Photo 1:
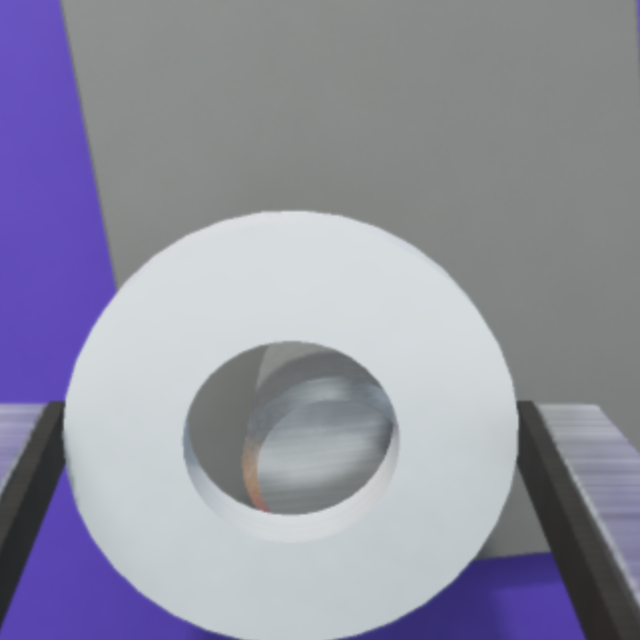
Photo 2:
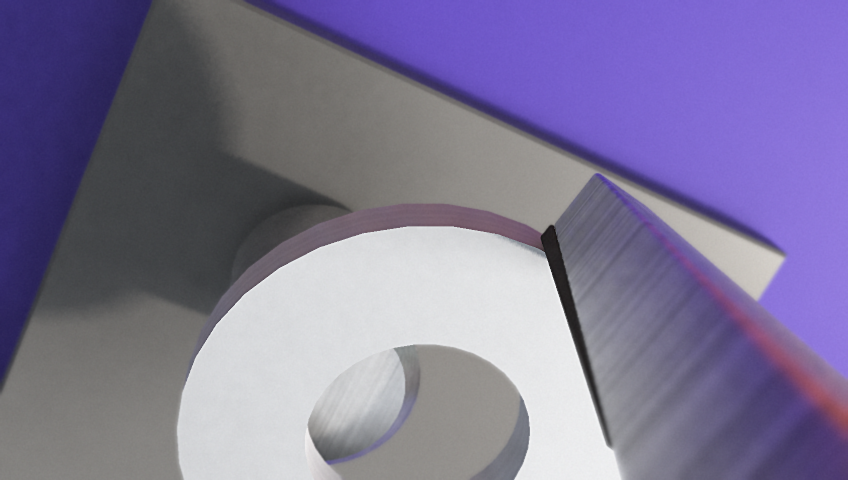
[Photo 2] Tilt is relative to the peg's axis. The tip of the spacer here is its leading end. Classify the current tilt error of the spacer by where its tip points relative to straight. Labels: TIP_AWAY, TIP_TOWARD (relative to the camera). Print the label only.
TIP_TOWARD
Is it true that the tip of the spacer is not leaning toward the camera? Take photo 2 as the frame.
No
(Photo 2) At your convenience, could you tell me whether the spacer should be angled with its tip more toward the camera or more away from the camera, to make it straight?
Away
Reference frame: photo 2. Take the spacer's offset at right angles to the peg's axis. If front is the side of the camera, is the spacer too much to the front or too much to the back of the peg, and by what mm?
Too much to the back, 1.6 mm.
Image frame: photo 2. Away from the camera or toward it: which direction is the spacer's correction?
Toward the camera.
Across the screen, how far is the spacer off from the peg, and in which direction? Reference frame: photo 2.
9.9 mm to the right
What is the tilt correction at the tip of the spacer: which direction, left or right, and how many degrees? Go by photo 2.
Left, 1.9°
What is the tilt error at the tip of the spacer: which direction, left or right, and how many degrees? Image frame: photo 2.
Right, 1.9°
